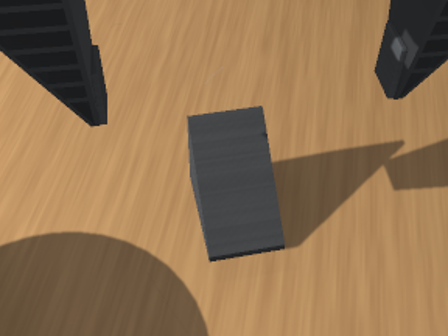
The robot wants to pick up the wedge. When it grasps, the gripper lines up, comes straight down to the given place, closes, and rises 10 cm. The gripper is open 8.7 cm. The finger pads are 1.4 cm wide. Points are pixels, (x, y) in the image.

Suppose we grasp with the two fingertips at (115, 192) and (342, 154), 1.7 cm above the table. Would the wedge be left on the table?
No.
